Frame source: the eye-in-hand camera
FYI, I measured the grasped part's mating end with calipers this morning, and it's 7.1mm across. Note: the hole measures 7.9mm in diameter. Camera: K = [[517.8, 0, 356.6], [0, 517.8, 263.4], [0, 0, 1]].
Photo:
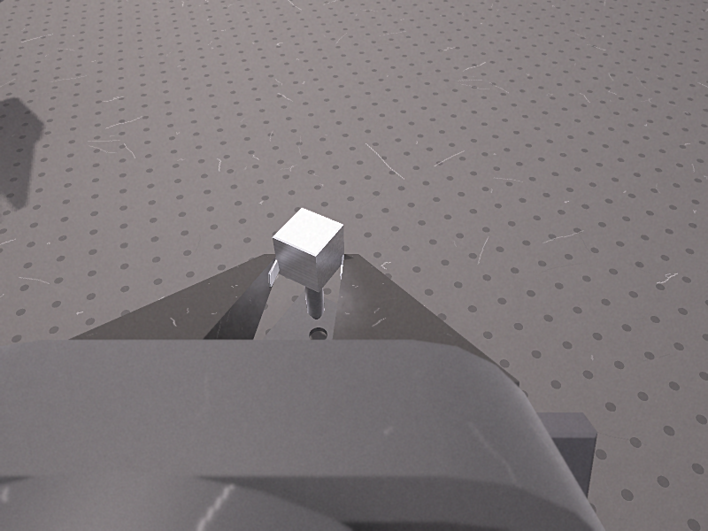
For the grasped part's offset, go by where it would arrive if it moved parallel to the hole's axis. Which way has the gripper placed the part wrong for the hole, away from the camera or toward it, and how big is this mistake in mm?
Away from the camera, 1 mm.
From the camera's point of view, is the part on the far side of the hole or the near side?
The far side
